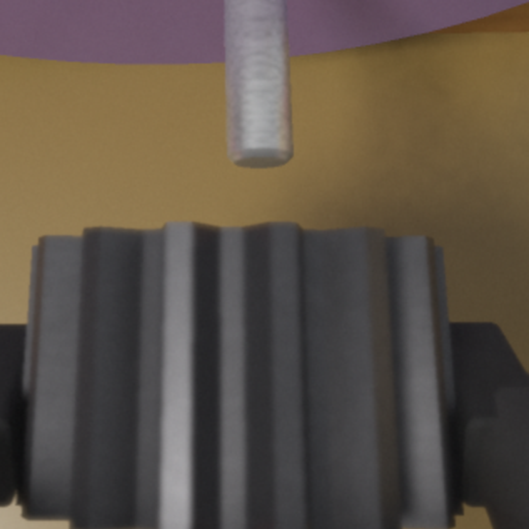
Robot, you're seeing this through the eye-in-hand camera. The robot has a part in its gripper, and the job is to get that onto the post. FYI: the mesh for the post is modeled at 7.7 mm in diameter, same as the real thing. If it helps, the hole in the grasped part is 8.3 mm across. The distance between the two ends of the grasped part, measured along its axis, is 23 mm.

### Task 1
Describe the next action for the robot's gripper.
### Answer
Shift the part 3 mm right and 13 mm farther from the camera. Then push it straight on.

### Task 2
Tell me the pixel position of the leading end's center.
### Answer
(235, 249)

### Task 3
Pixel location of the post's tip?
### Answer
(260, 162)

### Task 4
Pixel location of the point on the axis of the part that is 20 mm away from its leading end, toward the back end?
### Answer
(236, 473)

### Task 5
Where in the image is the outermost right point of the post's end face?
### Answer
(287, 162)

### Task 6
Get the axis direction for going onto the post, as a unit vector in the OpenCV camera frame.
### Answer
[0.00, -0.94, 0.35]

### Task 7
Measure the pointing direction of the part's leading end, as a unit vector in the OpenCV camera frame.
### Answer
[0.01, -0.94, 0.33]

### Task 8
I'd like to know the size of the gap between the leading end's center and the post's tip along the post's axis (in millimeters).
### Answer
11 mm

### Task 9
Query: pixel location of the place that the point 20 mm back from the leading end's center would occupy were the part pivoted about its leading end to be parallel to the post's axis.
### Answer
(239, 474)

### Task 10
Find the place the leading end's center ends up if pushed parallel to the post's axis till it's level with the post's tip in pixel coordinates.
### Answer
(232, 135)

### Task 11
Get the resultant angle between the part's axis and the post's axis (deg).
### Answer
2°
